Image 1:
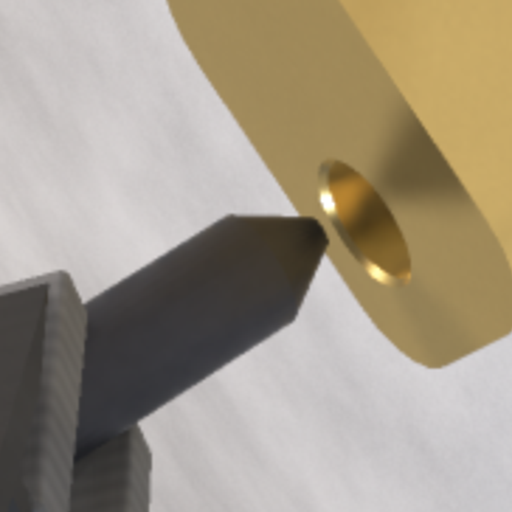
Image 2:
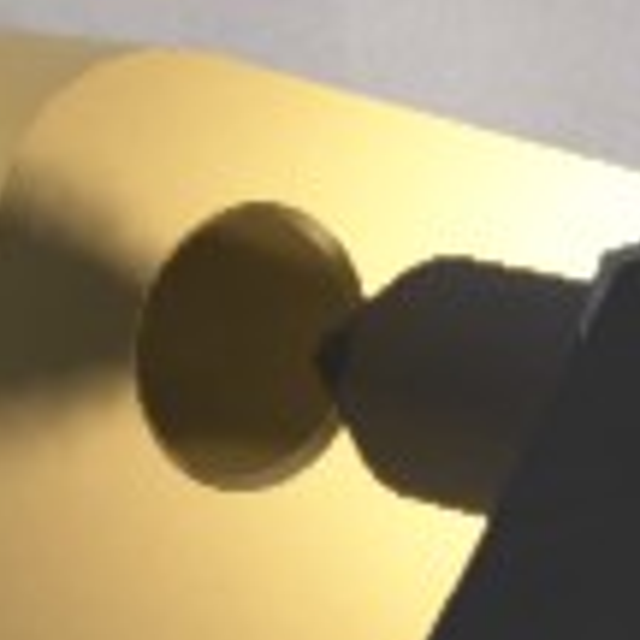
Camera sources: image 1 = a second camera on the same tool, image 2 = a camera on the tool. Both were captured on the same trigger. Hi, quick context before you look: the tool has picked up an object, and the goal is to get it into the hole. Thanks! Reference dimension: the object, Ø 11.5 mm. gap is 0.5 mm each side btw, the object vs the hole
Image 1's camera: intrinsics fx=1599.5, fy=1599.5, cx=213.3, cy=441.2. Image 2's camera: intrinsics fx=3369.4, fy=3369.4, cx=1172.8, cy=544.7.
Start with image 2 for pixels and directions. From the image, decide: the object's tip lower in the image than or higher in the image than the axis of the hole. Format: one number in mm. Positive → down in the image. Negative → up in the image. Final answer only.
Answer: -0.4
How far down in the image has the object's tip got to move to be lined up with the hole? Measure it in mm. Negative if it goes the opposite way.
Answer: 0.4
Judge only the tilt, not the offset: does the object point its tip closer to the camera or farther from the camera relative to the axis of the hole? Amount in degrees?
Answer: Closer, 1°
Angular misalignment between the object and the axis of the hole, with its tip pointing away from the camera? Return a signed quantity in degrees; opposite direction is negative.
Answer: -1
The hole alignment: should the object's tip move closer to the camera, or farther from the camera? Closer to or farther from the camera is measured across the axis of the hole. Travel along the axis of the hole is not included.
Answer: Closer
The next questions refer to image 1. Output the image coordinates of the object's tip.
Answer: (318, 231)
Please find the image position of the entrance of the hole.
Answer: (363, 224)
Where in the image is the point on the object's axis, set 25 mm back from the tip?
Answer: (95, 372)
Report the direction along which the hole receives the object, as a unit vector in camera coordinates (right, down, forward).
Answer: [0.80, -0.55, 0.23]
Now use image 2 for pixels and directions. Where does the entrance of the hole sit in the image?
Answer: (255, 347)
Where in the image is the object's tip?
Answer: (341, 356)
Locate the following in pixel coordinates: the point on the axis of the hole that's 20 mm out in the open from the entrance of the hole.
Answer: (552, 409)
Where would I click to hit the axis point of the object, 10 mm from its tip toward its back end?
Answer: (489, 389)
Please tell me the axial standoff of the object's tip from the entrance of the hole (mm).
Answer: 4.0 mm
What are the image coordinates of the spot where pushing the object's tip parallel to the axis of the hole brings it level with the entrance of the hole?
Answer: (285, 345)
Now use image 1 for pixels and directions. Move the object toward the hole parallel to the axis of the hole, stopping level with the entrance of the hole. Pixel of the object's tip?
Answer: (351, 209)
